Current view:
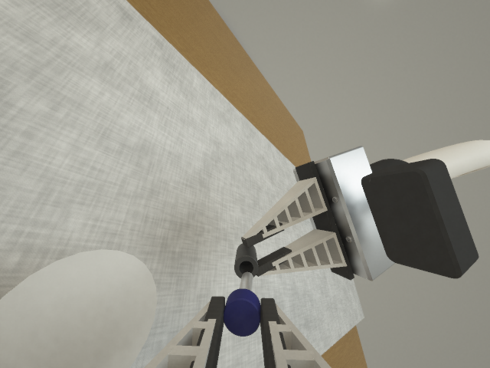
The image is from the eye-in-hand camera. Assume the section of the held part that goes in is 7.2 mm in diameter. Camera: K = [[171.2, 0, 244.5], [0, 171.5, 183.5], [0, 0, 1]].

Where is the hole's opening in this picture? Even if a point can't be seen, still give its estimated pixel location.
[246, 267]
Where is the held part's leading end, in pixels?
[247, 277]
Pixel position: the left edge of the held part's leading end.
[241, 277]
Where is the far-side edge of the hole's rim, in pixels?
[246, 275]
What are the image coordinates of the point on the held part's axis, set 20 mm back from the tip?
[244, 299]
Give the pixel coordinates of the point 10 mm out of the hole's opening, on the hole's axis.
[246, 275]
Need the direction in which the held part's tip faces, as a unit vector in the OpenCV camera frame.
[0.10, 0.02, 1.00]
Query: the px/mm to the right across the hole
1.5
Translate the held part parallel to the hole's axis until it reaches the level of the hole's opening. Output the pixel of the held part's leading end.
[247, 271]
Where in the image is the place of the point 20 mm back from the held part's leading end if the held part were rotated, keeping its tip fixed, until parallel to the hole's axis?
[247, 299]
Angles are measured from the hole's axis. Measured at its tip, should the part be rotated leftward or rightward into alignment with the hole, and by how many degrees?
Leftward, 5.0°
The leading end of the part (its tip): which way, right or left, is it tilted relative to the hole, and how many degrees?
Right, 5.0°
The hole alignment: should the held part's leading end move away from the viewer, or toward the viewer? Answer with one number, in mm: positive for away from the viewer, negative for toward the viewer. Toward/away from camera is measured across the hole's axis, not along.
-2.3
